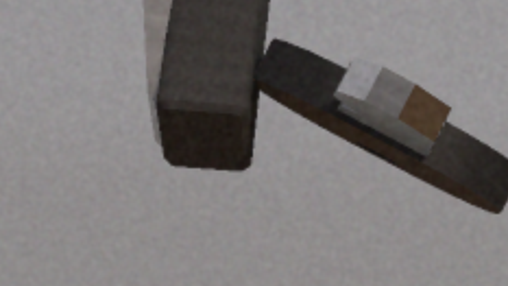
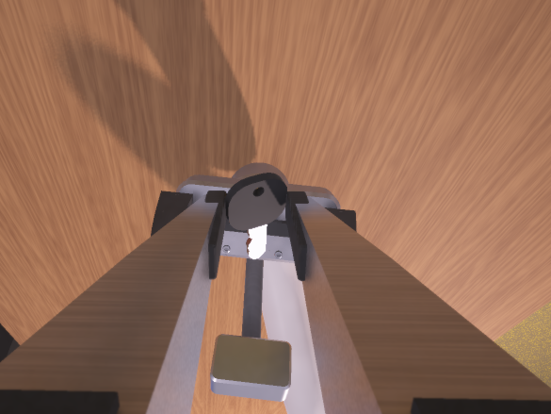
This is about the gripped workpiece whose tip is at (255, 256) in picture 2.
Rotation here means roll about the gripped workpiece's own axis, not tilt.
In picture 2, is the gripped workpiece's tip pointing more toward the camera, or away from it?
Away
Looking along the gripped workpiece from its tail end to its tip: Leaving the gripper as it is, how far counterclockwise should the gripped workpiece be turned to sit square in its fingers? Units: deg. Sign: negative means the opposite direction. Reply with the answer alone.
-23
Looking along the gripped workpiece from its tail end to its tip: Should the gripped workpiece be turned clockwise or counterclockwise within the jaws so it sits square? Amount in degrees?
23 degrees clockwise
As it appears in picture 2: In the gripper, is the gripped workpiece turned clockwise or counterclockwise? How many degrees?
23 degrees counterclockwise
